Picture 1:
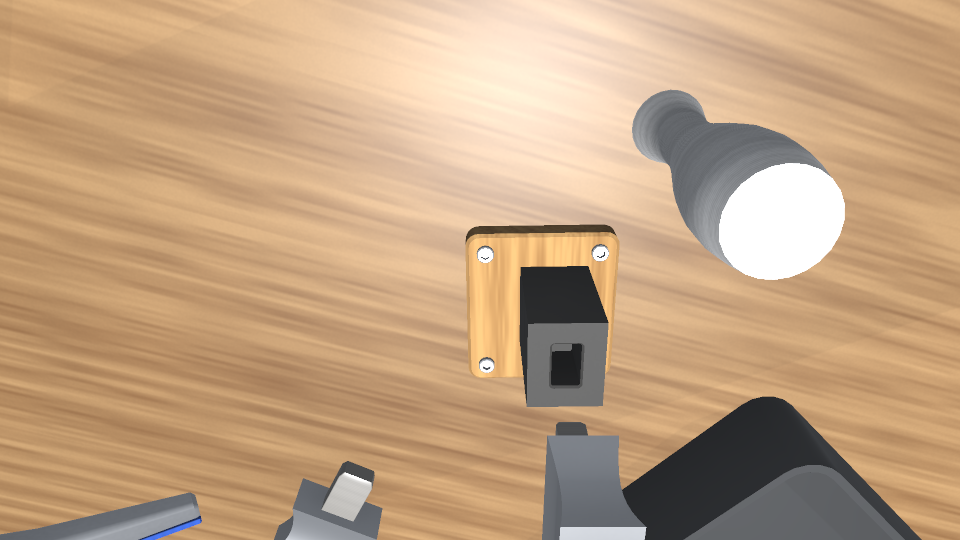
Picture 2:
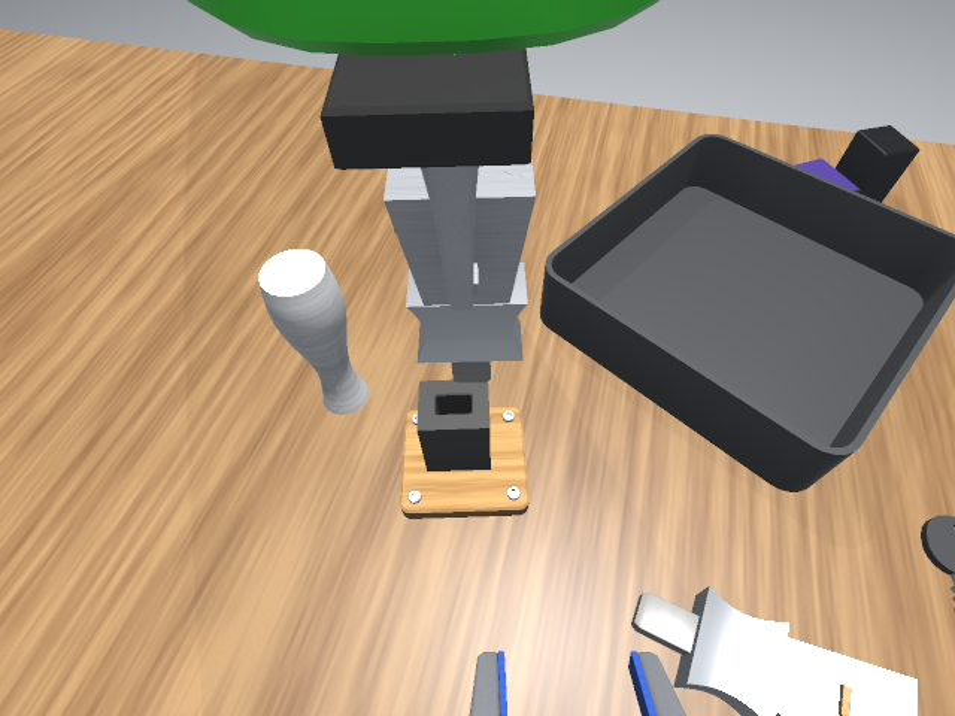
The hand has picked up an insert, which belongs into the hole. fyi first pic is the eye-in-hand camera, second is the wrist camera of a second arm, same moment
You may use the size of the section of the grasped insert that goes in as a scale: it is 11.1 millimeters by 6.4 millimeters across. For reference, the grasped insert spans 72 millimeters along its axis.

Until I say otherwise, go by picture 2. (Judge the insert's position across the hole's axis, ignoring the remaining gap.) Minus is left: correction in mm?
-6.6 mm
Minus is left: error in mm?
6.6 mm
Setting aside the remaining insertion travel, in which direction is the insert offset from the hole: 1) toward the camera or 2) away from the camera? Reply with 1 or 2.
1
